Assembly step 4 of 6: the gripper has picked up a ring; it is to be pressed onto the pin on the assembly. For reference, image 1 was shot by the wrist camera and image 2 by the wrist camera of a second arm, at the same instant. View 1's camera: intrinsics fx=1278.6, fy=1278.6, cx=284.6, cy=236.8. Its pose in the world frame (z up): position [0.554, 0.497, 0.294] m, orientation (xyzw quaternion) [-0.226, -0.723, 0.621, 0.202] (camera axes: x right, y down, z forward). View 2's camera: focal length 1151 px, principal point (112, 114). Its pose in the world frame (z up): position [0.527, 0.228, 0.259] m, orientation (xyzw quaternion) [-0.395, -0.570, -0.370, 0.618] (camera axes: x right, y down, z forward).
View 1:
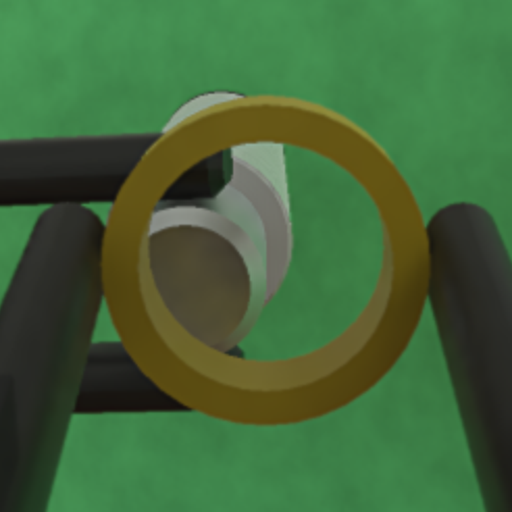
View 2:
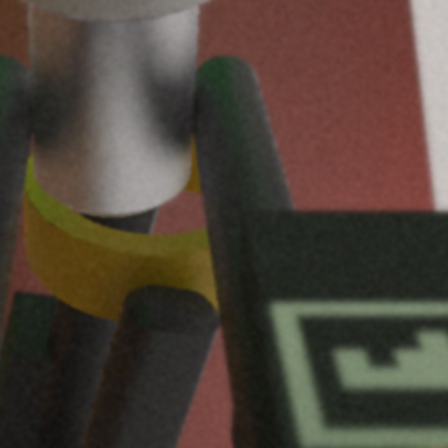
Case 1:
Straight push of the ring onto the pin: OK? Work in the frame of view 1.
Not yet. Move the ring 9.8 mm left and 6.3 mm toward the bottom of the picture. Then guide it straight on.
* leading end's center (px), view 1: (266, 248)
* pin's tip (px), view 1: (186, 288)
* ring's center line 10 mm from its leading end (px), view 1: (265, 266)
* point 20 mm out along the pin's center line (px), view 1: (174, 331)
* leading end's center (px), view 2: (153, 174)
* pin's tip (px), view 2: (111, 179)
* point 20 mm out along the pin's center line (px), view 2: (111, 301)
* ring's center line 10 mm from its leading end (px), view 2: (151, 232)
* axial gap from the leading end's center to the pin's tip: 6.0 mm
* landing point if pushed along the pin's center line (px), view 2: (154, 137)
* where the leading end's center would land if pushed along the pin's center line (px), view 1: (266, 238)
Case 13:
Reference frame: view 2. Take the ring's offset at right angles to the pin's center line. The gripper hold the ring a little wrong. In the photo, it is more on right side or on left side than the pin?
Right side
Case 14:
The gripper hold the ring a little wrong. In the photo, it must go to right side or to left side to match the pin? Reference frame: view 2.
Left side
